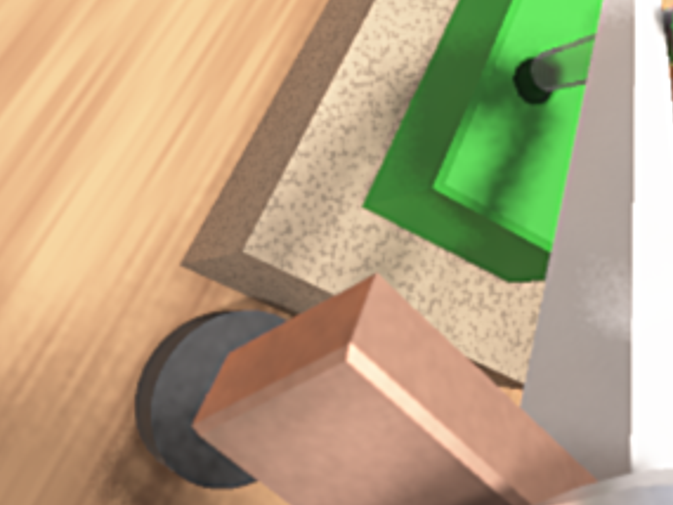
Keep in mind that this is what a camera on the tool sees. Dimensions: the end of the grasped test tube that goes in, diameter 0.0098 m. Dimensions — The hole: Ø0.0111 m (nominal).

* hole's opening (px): [535, 81]
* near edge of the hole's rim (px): [516, 89]
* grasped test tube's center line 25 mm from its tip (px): [590, 59]
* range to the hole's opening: 20.3 cm
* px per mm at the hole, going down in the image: 4.3
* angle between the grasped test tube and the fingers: 45°
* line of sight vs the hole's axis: 34°
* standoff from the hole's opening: 1.3 mm
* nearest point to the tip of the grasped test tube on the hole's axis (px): [538, 80]
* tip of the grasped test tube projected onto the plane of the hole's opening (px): [547, 72]
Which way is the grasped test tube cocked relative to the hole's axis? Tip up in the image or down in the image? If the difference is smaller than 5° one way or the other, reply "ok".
ok
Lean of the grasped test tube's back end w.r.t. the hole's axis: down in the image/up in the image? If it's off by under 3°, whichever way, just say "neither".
neither
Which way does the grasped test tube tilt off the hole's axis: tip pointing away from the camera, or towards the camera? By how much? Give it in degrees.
15° away
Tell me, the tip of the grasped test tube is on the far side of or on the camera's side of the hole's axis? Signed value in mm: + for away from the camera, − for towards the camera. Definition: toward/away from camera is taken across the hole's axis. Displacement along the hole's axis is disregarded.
+4.1
